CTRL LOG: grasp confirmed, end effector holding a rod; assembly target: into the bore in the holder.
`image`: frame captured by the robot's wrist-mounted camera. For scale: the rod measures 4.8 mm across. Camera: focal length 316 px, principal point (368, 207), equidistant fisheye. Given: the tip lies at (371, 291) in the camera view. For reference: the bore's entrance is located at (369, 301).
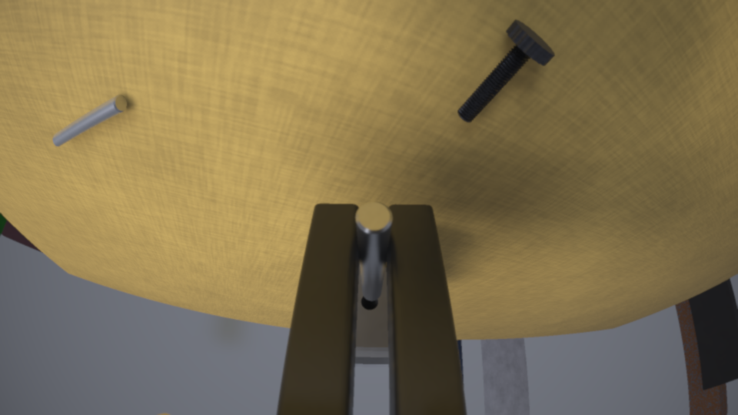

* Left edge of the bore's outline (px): (360, 301)
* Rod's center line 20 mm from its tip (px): (372, 267)
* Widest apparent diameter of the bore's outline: 17 px
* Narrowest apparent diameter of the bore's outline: 16 px
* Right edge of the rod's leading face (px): (381, 291)
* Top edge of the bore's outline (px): (369, 293)
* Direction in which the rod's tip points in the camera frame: [0.00, 0.48, 0.88]
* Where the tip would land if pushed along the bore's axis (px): (369, 304)
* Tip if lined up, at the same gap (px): (371, 288)
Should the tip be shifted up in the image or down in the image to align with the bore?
Up
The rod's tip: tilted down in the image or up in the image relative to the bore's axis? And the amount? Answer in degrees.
3 degrees up
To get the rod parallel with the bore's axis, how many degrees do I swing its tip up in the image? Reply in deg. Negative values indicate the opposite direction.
-3
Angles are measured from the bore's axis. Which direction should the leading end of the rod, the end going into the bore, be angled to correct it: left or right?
left
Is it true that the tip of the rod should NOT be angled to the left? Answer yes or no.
no
